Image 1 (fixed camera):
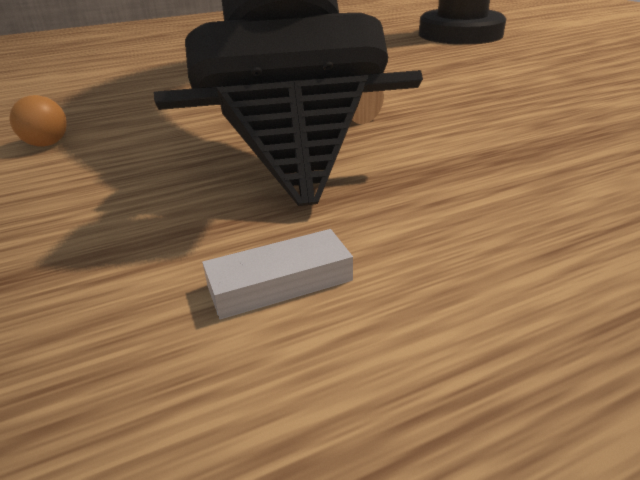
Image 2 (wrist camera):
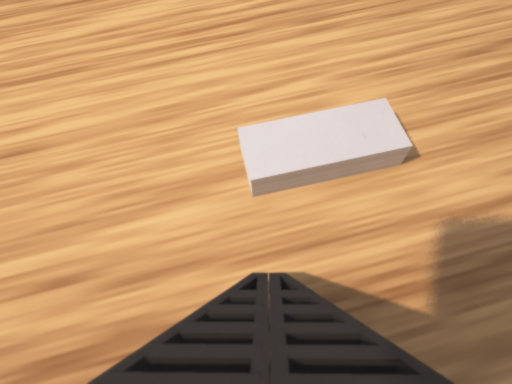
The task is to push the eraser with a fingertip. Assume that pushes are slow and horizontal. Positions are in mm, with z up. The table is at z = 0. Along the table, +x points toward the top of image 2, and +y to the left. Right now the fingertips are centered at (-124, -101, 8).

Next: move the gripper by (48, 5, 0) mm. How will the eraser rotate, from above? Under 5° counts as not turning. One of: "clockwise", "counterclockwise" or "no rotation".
clockwise

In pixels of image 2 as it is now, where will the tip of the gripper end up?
(252, 142)

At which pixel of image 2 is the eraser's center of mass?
(320, 146)
